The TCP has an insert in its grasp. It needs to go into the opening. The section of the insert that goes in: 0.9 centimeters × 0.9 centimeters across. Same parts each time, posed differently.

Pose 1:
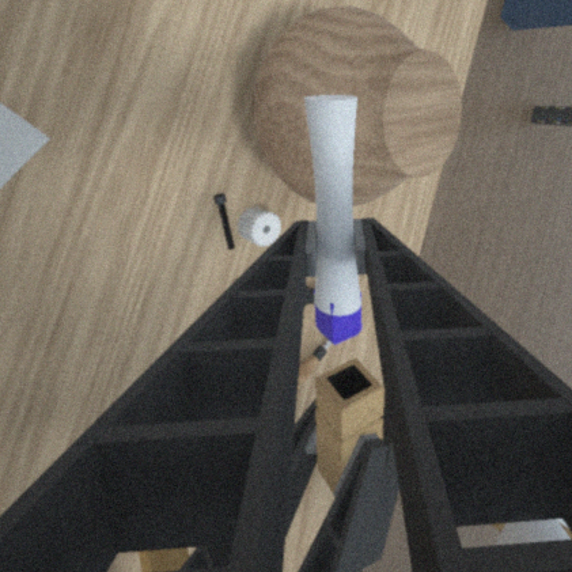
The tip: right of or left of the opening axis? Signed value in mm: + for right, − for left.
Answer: -2.9
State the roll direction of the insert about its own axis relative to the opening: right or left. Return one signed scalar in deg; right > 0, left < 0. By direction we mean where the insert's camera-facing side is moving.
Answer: 1
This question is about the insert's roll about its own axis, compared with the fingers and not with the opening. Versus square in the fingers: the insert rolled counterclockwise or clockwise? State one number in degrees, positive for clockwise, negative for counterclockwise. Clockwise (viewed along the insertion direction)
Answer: -32
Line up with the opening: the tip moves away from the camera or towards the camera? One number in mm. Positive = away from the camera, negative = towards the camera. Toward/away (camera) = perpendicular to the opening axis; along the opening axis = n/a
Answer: 2.0
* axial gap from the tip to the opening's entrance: 18.1 mm

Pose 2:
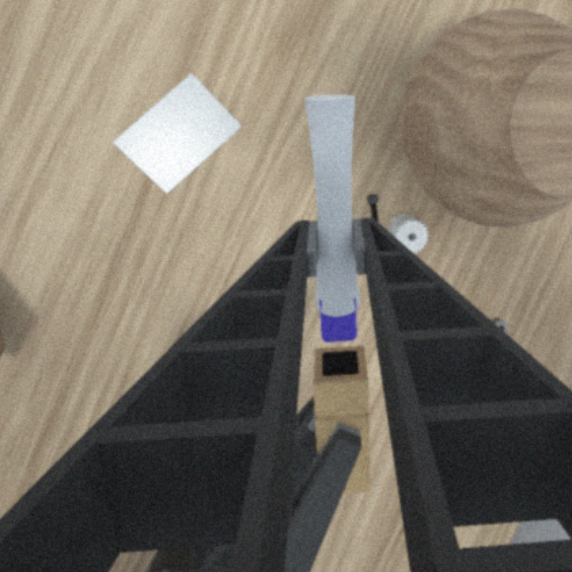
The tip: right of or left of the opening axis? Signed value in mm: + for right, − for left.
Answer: 0.0
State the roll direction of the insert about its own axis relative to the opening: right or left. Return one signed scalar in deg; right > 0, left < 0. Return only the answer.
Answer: 0
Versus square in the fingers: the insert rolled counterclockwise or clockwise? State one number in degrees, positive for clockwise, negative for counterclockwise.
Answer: 0
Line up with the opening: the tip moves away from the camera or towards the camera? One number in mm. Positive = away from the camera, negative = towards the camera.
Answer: 0.0
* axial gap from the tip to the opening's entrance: 9.1 mm

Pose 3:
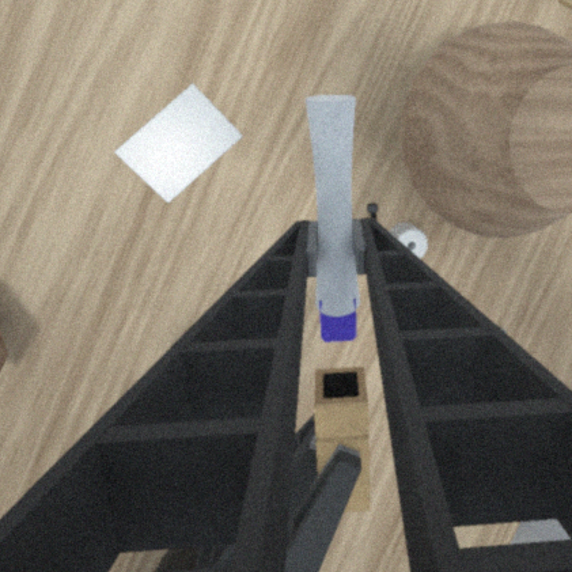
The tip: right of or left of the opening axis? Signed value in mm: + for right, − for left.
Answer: 0.0
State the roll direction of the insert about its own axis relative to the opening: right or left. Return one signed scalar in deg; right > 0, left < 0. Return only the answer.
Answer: 0
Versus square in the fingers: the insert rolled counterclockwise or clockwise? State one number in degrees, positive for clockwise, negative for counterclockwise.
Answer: 0
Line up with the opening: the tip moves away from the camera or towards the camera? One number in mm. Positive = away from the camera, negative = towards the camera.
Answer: 0.0
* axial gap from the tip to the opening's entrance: 16.0 mm
